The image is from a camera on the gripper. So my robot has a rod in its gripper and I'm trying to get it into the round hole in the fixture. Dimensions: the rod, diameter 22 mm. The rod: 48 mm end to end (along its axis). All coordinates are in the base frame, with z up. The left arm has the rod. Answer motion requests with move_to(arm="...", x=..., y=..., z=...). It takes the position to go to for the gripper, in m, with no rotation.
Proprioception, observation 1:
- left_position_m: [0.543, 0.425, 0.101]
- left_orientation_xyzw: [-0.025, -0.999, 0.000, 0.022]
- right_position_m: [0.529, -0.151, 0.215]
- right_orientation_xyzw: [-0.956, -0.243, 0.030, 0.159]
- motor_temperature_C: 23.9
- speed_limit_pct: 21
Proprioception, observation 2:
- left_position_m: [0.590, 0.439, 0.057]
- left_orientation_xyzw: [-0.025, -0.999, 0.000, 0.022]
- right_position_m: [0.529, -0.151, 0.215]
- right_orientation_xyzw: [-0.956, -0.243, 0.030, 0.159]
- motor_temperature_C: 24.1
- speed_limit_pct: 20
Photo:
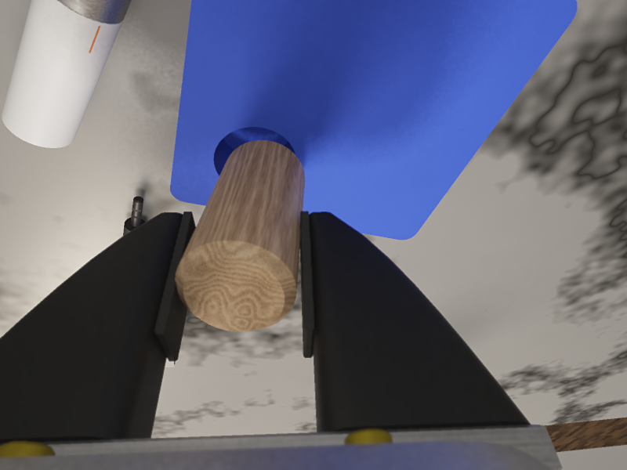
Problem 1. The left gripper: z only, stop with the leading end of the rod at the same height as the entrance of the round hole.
move_to(arm="left", x=0.590, y=0.439, z=0.054)

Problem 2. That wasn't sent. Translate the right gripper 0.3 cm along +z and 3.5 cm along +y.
move_to(arm="right", x=0.529, y=-0.116, z=0.218)

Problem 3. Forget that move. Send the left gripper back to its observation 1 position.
move_to(arm="left", x=0.543, y=0.425, z=0.101)
